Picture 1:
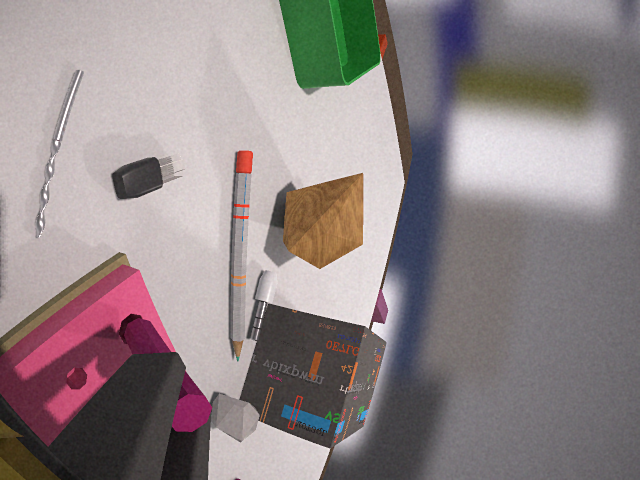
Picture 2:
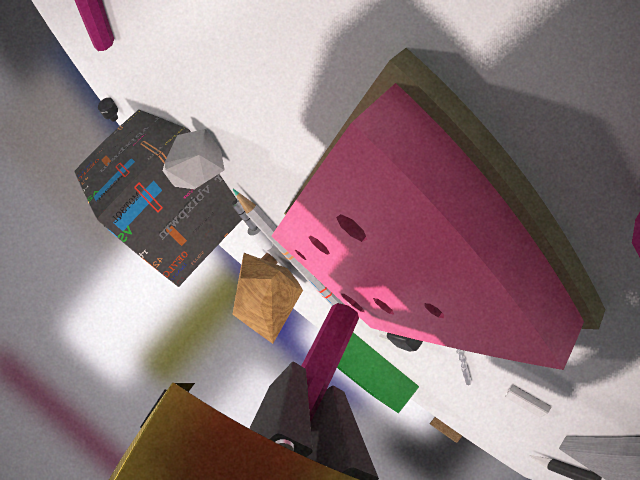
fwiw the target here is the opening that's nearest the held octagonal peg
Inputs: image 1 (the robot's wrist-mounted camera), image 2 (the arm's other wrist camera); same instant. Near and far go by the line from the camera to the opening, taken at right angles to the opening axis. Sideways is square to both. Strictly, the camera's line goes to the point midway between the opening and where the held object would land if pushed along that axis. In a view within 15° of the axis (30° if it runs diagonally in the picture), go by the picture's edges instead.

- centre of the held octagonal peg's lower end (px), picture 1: [139, 333]
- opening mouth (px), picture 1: [132, 329]
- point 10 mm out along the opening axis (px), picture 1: [146, 337]
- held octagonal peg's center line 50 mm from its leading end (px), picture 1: [182, 402]
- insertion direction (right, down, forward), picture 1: [-0.90, -0.13, 0.43]
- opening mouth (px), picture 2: [352, 303]
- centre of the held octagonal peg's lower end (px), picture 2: [345, 312]
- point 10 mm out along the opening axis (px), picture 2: [339, 319]
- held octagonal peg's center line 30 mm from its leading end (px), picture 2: [318, 368]
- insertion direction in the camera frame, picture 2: [0.65, -0.72, 0.25]
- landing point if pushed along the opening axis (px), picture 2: [352, 303]
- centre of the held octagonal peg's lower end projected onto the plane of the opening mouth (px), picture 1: [132, 329]
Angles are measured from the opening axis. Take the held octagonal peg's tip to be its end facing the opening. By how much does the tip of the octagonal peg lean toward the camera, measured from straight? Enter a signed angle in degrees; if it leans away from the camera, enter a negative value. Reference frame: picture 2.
-18°
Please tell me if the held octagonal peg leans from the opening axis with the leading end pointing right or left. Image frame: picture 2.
left
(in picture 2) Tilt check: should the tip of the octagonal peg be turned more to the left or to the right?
right
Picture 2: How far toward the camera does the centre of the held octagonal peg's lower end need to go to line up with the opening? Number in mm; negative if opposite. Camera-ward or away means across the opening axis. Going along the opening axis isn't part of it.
0
